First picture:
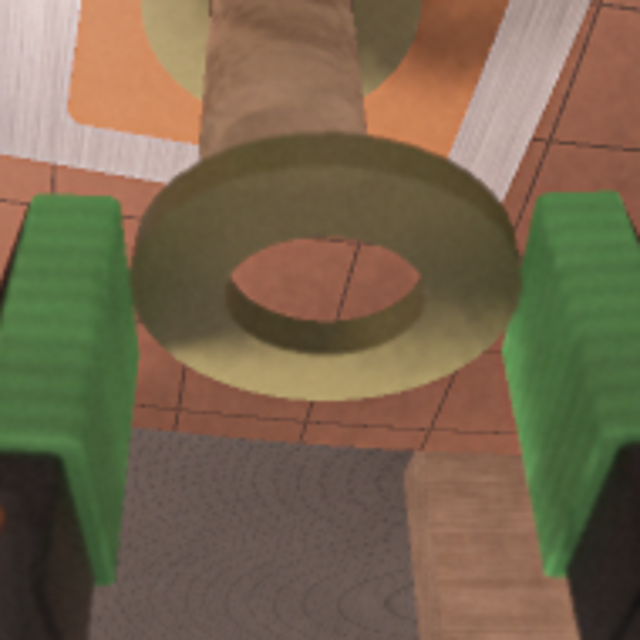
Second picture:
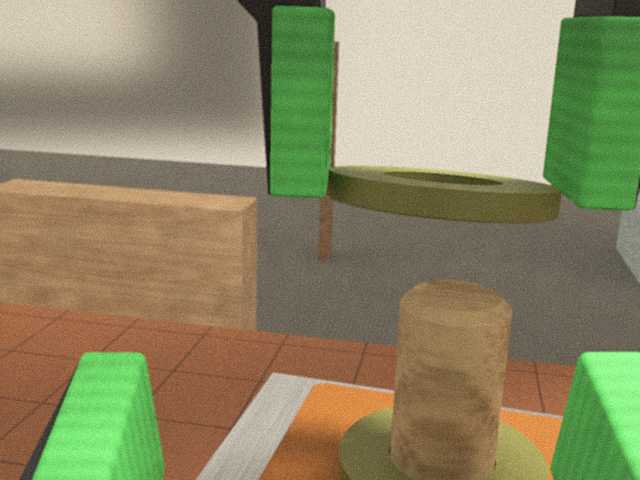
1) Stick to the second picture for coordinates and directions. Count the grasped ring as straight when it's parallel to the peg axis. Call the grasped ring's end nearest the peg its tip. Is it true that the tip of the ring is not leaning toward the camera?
No

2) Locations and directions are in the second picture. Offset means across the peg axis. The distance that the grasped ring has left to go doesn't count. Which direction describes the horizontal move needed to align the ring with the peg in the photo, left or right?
Right
